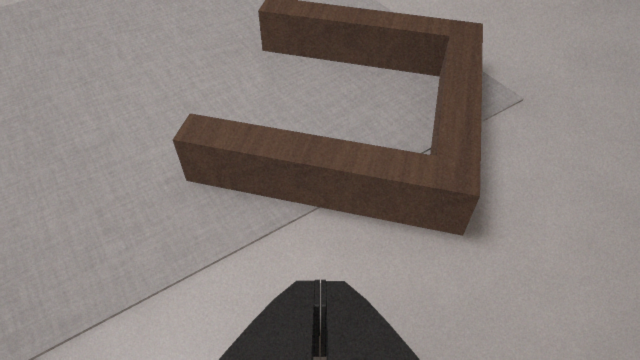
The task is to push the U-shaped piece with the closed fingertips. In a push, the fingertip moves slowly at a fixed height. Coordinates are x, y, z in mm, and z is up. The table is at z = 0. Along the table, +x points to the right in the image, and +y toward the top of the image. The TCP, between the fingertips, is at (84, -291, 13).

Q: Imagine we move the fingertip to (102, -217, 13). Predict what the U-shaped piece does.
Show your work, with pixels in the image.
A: The push goes from (320, 302) to (360, 147).
In the image, it goes mostly up.
The center of mass is at (376, 99).
The push's line passes through the center of mass.
Pushing up, through the center of mass, slides it with almost no turn.
Answer: It slides along with almost no turn.
